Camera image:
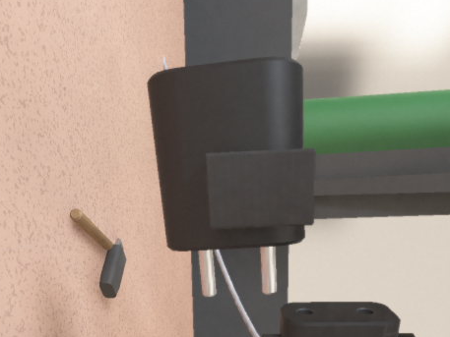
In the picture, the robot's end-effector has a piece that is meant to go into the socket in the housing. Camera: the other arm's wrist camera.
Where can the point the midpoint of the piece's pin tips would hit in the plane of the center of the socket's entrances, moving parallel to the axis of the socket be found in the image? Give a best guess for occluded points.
(239, 309)
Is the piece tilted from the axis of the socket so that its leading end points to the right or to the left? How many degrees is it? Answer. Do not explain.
4° right
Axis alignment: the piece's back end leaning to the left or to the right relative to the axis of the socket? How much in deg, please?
4° left
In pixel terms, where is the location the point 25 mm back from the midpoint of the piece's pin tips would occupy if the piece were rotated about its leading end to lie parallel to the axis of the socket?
(238, 210)
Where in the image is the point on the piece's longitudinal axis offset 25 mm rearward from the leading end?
(233, 210)
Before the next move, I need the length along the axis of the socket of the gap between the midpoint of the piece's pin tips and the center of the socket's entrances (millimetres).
5
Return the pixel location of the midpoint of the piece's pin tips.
(239, 294)
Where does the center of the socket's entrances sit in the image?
(335, 311)
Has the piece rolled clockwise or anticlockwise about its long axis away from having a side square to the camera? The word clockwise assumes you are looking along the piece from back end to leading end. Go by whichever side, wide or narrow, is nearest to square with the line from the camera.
Clockwise
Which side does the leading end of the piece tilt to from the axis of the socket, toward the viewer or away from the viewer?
Toward
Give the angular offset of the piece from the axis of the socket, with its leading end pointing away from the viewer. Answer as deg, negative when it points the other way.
-4
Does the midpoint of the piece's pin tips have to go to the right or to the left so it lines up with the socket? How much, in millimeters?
30 mm right
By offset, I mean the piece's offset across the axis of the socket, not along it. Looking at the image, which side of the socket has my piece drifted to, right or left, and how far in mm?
Left, 30 mm
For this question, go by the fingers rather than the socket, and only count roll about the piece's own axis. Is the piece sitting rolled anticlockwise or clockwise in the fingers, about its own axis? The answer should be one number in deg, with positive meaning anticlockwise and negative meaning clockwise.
-5
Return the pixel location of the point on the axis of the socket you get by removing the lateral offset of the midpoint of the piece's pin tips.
(337, 295)
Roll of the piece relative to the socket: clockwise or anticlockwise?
Clockwise
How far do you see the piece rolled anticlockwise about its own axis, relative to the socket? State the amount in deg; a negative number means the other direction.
-7
